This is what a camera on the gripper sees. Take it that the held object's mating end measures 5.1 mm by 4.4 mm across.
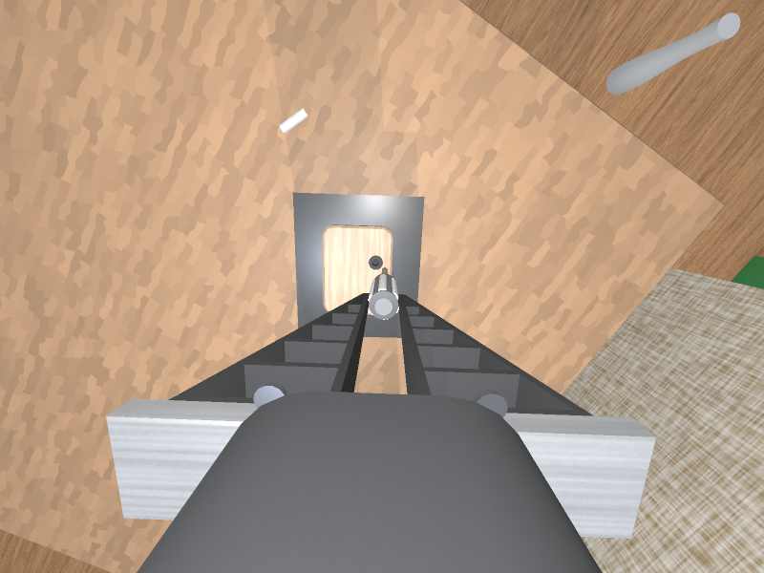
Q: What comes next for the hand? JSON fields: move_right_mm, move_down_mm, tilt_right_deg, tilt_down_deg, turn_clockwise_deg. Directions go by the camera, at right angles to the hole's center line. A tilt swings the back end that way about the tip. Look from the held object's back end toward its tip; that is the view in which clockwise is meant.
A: {"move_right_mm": -7.4, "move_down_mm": -3.8, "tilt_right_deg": 1, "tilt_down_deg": 3, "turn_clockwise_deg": 0}

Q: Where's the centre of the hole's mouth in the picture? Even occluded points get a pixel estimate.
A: (375, 262)

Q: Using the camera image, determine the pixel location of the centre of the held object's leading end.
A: (384, 270)

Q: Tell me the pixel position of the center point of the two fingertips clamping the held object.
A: (383, 298)

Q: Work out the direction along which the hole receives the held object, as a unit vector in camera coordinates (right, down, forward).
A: [-0.01, -0.26, 0.97]

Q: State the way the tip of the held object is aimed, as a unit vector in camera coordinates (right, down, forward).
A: [0.01, -0.21, 0.98]

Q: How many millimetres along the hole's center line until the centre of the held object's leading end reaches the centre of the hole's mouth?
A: Can't tell exactly when looking along the axis: about 7 to 35 mm. A look from the side would help.

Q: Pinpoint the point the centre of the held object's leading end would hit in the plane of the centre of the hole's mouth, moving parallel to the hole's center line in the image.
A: (384, 267)
